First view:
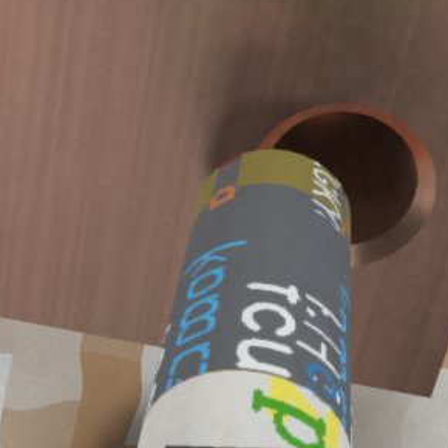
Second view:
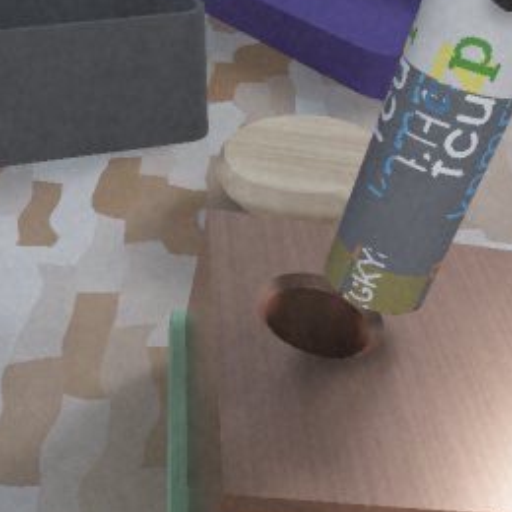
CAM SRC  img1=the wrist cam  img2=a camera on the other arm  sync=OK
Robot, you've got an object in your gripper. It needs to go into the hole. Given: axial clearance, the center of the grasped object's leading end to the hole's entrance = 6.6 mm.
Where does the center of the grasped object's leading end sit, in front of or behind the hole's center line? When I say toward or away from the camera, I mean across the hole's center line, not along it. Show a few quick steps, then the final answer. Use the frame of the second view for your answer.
The second view: tip at (373, 283), hole at (320, 313)
The first view: tip at (273, 214), hole at (340, 188)
Let g be the gap along the axis, d the offset away from the second view's camera, and s the offset to the right in the second view
s ≈ 6.9 mm
In the second view it looks 7.9 mm out along the axis: 0.8 g + 0.59 d - 0.02 s = 7.9
In the first view it looks -8.2 mm across the axis (right is positive): -0.63 d - 0.78 s = -8.2
Solving: g = 6.7 mm, d = 4.5 mm
=> behind
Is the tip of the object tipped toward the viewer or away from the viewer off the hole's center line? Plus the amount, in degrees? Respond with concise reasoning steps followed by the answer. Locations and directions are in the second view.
If it were straight, the object would be seen about 57° from end-on
It's seen about 60° from end-on
Its back end leans 60 - 57 = 3° away from the viewer, so its tip points toward the viewer
=> 3 degrees toward
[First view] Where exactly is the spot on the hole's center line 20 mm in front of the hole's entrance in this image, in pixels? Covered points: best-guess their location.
(349, 279)
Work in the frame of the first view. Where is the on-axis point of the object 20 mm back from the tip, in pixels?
(260, 318)
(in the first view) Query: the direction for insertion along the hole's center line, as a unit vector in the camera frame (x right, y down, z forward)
[0.09, -0.44, 0.89]
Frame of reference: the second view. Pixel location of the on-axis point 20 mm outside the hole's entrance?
(352, 218)
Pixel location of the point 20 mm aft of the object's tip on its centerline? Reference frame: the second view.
(415, 183)
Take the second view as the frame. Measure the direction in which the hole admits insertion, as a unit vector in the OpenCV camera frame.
[-0.19, 0.76, 0.62]
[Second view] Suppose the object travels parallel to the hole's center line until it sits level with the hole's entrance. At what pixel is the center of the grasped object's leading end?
(362, 312)
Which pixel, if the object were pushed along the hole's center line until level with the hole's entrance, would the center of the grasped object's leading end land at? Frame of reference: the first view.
(273, 188)
